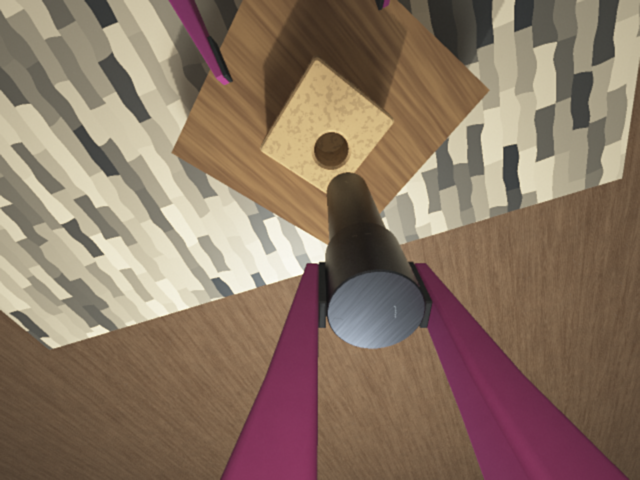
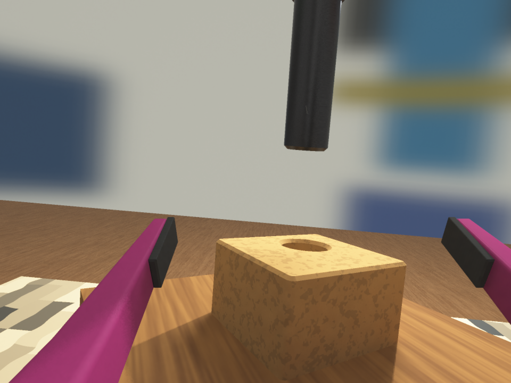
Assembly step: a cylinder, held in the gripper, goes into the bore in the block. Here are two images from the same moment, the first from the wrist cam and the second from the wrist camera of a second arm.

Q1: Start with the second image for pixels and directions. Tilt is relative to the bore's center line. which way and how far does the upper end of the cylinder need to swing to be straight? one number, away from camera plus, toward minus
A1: +5.3°
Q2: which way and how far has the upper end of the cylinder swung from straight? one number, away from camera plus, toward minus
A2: -5.3°
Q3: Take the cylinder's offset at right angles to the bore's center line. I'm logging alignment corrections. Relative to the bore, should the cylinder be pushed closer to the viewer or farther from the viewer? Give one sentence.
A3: It should be pushed closer to the viewer.
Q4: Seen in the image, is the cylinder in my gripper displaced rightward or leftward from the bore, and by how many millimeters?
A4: Leftward, 4 mm
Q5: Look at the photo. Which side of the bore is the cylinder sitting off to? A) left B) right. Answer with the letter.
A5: A
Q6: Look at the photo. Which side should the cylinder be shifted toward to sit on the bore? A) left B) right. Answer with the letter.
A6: B
